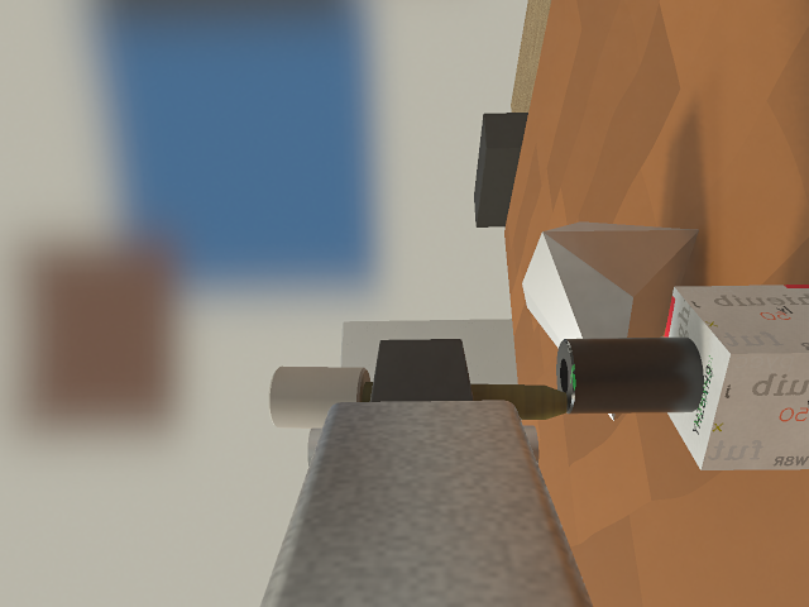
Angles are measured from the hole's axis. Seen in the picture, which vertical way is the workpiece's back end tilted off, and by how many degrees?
Up, 2°

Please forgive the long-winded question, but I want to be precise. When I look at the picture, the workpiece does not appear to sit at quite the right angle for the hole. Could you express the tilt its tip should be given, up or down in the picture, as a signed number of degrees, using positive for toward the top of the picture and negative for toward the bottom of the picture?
+2°

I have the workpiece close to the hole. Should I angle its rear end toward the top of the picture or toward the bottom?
Bottom

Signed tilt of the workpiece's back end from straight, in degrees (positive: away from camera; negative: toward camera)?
+7°

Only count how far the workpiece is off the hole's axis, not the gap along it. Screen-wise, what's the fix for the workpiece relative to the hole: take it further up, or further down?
Take it further up on the screen.

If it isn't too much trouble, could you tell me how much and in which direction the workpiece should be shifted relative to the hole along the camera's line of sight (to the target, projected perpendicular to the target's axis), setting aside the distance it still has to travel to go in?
2 mm away from the camera

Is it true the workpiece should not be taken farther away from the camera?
No
